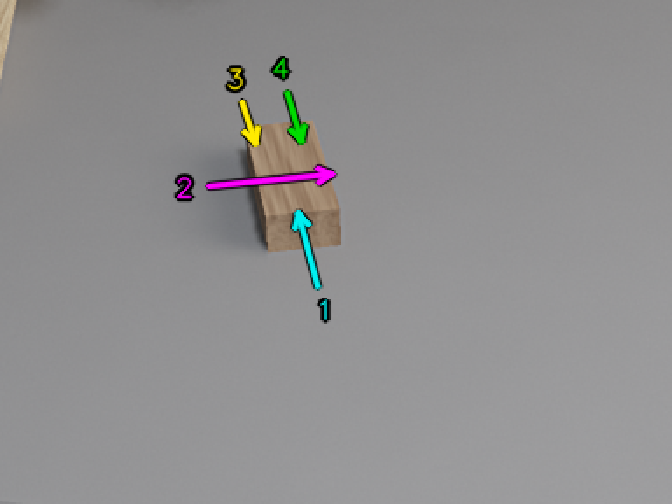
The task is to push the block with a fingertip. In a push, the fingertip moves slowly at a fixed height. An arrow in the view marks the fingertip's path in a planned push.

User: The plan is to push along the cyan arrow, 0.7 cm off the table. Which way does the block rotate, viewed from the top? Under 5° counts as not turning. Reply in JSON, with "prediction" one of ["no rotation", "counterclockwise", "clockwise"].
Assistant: {"prediction": "no rotation"}
